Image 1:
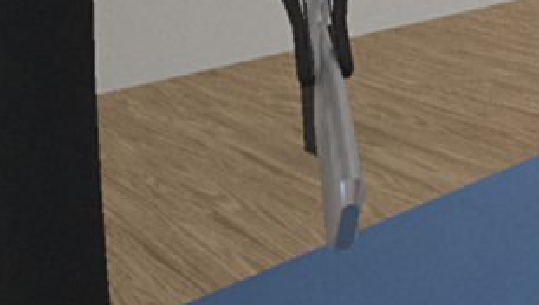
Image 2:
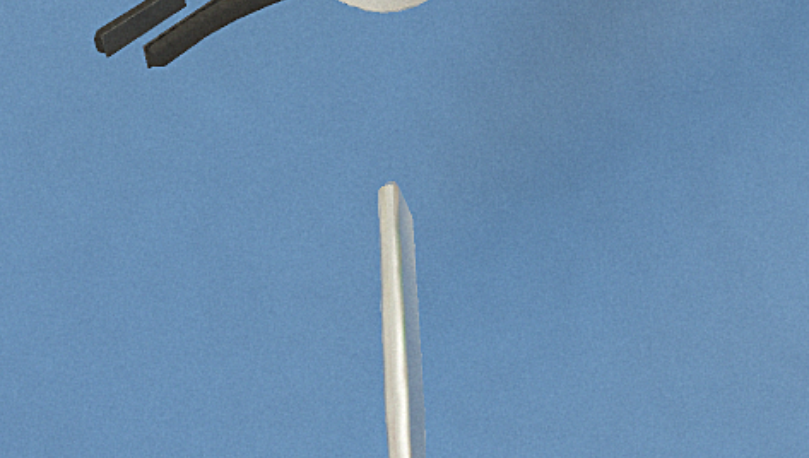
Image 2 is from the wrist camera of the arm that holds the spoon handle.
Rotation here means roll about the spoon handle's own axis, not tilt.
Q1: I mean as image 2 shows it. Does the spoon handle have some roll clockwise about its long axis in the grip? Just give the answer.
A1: No

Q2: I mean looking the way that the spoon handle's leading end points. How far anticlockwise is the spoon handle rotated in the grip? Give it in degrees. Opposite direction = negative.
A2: 17.6

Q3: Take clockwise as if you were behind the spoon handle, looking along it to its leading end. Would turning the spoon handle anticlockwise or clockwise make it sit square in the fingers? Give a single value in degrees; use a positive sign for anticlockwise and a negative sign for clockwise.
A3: -17.6
